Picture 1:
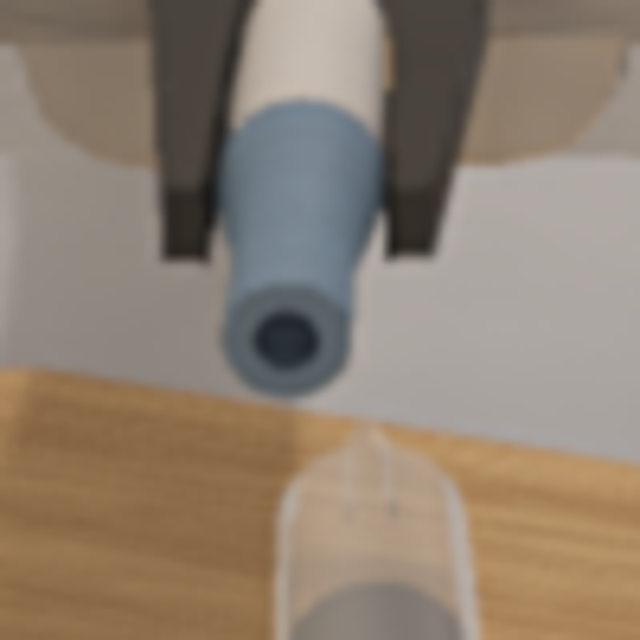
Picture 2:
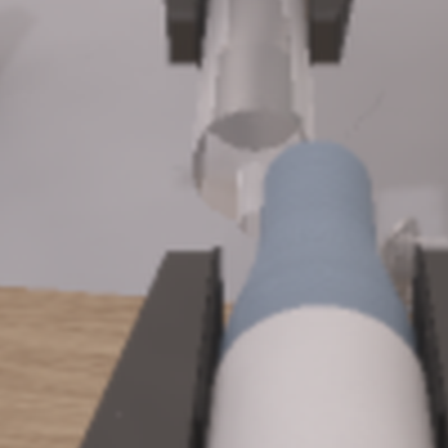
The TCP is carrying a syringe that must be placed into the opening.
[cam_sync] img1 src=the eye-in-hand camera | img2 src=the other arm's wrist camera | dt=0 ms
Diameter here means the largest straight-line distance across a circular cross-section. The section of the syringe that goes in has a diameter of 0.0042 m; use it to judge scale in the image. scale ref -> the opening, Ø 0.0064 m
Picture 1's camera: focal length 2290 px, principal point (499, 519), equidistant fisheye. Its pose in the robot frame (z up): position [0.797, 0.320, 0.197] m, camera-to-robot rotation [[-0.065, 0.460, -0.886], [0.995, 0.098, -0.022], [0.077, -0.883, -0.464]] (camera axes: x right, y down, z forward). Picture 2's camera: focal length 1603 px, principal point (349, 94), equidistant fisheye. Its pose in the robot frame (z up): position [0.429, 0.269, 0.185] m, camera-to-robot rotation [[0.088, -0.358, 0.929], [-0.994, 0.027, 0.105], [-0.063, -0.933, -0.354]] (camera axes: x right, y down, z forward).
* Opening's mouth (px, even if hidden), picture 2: (316, 189)
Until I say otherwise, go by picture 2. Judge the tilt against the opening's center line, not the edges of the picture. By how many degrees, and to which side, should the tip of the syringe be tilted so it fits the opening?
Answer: 2° to the left
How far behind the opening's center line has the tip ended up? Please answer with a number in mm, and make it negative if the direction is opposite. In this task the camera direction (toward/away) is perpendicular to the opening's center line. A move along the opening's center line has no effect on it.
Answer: 7.8
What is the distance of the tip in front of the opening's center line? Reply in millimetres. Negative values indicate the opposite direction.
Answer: -7.8
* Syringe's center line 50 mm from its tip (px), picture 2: (255, 81)
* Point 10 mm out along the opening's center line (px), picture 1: (282, 384)
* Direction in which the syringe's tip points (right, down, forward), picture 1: [-0.07, -0.46, 0.88]
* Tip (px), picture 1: (367, 440)
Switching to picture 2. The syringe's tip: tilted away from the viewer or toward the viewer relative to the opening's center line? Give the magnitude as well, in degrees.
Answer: 0°
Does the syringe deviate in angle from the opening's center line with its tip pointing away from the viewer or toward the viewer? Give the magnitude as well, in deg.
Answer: 0°
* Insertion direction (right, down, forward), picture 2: [0.02, 0.35, -0.94]
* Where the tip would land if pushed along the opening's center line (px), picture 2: (252, 248)
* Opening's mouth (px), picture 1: (286, 340)
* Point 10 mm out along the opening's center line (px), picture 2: (316, 156)
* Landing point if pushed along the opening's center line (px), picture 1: (367, 410)
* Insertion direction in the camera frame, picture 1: [-0.05, -0.47, 0.88]
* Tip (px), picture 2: (253, 225)
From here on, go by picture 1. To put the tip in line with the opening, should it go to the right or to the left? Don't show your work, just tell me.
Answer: Left
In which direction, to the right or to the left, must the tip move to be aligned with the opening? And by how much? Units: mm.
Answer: Left, 8.1 mm
